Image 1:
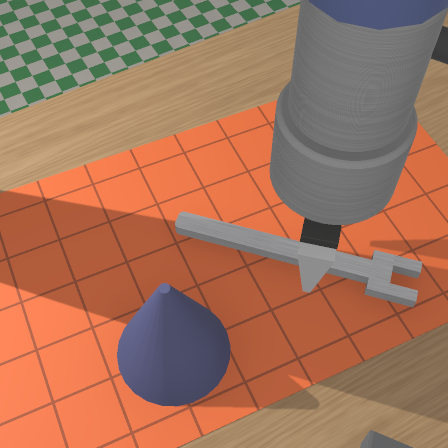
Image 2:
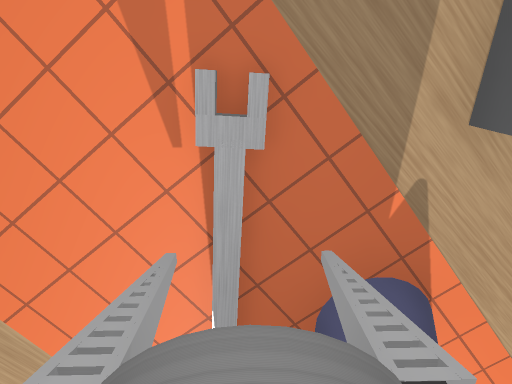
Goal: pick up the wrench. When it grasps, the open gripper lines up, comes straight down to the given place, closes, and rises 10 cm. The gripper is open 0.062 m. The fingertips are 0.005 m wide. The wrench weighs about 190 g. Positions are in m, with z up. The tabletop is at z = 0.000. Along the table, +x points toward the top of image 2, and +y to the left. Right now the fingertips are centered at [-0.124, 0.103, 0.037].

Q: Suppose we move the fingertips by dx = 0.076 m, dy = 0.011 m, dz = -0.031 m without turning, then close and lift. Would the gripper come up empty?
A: Yes

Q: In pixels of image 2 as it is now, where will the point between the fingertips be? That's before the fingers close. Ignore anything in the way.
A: [221, 66]

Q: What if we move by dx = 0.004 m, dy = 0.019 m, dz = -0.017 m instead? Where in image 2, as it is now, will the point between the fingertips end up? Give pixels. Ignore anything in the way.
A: [208, 230]

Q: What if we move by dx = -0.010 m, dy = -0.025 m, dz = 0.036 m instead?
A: [325, 339]

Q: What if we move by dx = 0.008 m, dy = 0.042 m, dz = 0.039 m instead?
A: [111, 305]

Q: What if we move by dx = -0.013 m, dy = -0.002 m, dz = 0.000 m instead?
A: [253, 281]
